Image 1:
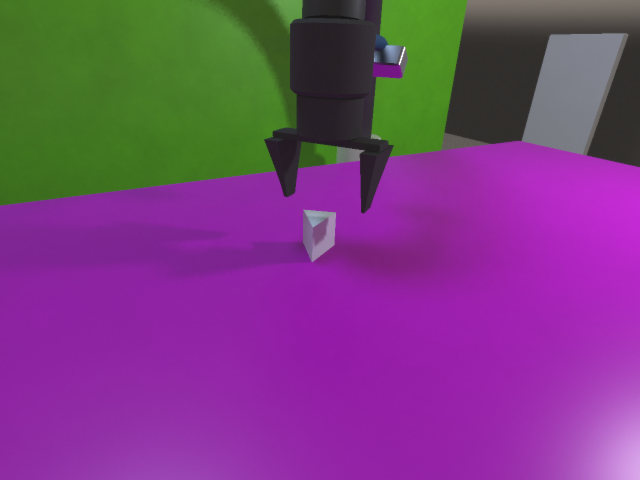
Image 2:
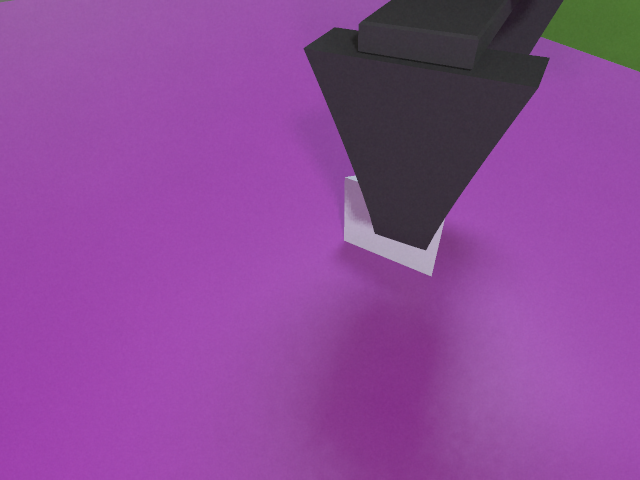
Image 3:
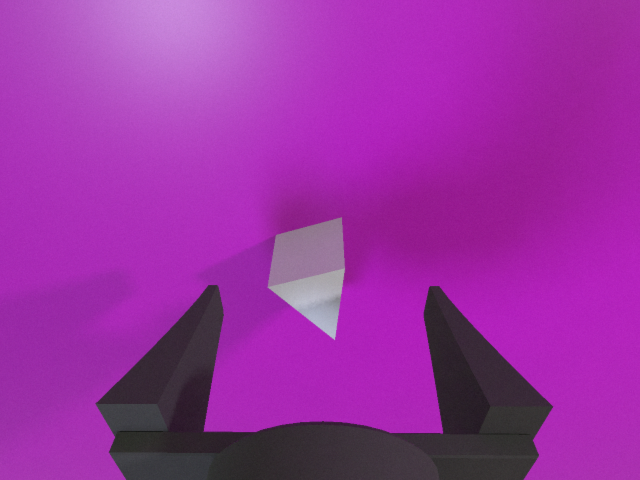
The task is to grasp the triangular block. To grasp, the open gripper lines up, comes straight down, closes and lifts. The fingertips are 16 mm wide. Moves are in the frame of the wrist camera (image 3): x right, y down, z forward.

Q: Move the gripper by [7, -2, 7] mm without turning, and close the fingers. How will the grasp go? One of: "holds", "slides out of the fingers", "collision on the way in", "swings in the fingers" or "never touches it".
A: never touches it
